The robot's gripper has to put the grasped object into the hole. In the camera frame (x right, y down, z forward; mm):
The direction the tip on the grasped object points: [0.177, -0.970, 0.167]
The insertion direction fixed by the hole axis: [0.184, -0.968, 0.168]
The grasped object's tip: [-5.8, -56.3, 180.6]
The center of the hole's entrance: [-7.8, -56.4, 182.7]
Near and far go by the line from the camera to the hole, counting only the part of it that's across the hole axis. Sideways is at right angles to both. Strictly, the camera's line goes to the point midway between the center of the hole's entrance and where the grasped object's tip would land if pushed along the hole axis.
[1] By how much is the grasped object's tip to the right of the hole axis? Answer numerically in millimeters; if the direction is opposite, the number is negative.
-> 1.7

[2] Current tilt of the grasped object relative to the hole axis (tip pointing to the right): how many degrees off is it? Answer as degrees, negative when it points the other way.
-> -0.4

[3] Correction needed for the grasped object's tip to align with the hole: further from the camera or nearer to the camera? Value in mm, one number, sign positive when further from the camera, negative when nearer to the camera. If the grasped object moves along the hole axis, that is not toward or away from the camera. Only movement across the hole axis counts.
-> 2.3
